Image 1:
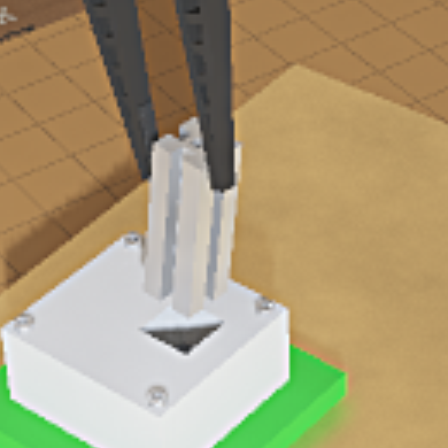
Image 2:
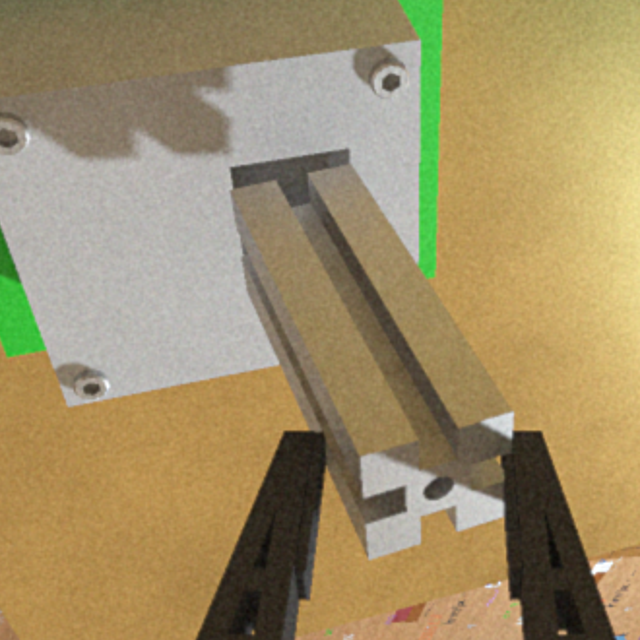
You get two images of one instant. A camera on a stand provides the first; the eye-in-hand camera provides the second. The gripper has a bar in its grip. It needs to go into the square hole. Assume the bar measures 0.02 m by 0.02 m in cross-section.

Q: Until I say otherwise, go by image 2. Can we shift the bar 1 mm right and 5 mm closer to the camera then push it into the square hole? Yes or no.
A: No. That move goes the wrong way. Tilt the bar's rear end 5.8° left and 3.0° farther from the camera, pivoting on its tip. Move the bar 1 mm right and 5 mm farther from the camera. Then push it straight in.

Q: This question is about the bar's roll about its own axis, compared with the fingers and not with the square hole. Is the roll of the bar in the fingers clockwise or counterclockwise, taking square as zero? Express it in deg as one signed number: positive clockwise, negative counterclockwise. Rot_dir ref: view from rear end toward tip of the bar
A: 0.0

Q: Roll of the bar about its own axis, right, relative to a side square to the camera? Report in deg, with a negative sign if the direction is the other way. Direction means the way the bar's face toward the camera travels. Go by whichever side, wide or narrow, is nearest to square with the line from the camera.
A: 18.3
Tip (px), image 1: (185, 291)
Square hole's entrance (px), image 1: (182, 326)
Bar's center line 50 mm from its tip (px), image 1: (195, 172)
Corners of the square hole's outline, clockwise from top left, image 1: (139, 330), (179, 298), (225, 322), (186, 354)
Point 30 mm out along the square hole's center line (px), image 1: (178, 257)
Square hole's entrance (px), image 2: (295, 207)
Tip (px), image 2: (297, 229)
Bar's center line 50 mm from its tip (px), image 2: (406, 429)
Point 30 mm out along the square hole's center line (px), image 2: (335, 320)
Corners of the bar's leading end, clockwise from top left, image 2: (229, 190), (351, 163), (358, 264), (246, 291)
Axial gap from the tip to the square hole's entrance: 12 mm
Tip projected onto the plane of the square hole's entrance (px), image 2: (283, 188)
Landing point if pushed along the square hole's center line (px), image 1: (187, 317)
